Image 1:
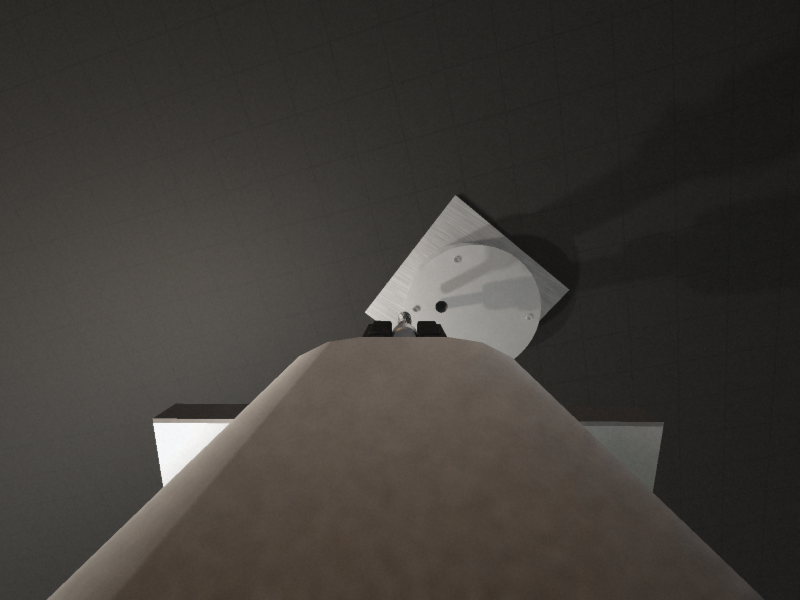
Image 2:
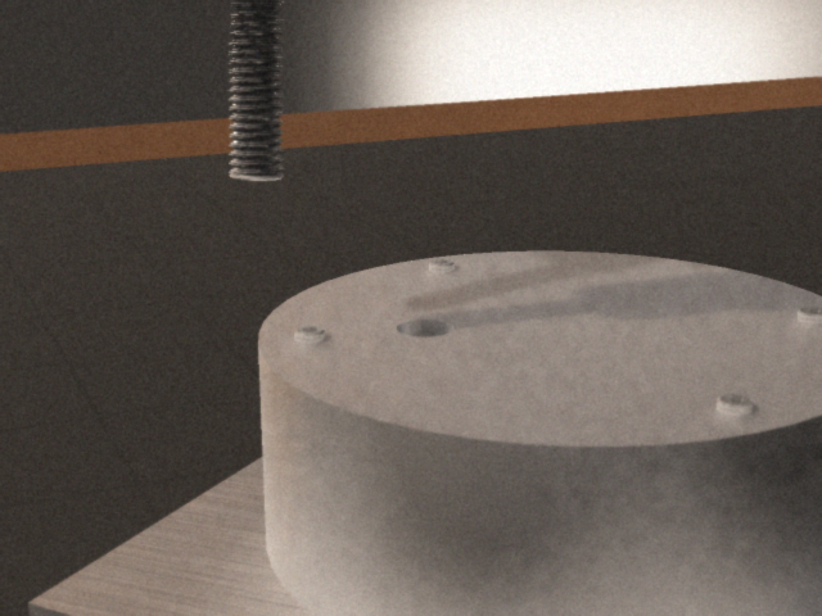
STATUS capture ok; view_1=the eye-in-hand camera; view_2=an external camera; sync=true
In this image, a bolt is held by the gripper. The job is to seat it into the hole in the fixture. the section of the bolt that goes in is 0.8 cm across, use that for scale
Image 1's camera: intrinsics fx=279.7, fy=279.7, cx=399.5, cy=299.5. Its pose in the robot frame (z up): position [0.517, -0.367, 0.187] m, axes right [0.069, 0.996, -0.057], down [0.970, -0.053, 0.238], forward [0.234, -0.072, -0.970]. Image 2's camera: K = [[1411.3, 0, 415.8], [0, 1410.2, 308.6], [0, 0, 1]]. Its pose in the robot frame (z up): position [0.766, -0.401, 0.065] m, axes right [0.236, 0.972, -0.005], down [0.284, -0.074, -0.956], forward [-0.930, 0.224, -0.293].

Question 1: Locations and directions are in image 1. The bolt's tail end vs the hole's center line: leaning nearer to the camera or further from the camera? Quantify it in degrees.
nearer, 4°
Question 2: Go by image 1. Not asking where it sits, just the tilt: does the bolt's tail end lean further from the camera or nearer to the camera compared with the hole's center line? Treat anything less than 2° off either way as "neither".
nearer
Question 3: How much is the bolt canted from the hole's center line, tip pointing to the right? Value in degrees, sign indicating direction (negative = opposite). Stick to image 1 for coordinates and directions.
-3
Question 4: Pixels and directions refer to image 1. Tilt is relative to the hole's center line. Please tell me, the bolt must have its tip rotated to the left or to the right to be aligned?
To the right.
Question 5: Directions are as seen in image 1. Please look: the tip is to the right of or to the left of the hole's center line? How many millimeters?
left, 24 mm
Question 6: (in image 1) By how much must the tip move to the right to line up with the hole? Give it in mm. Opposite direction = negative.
24
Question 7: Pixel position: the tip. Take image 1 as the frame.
[404, 317]
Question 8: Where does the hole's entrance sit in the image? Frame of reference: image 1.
[441, 306]
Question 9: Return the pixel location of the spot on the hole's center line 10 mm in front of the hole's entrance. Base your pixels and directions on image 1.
[442, 310]
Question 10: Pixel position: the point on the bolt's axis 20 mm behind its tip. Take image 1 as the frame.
[404, 325]
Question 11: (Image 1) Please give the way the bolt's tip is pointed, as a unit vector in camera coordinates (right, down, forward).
[0.02, -0.16, 0.99]
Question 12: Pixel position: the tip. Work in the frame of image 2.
[256, 177]
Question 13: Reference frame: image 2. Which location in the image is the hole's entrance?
[425, 328]
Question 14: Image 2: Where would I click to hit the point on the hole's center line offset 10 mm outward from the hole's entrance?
[424, 264]
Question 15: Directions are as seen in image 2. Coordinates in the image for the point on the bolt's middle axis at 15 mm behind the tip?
[256, 71]
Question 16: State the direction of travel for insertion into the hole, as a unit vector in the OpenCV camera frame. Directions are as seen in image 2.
[0.00, 0.96, 0.29]
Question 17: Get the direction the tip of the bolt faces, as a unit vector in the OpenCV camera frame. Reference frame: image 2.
[-0.02, 0.98, 0.21]
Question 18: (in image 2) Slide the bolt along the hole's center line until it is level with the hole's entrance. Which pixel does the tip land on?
[262, 338]
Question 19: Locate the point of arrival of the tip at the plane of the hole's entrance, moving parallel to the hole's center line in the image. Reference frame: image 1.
[405, 307]
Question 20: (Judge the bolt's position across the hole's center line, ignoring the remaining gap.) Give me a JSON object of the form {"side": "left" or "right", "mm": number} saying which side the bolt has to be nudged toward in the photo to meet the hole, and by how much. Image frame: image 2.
{"side": "right", "mm": 24}
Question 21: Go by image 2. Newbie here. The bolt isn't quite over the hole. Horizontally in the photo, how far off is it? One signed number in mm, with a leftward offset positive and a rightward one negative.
+24 mm
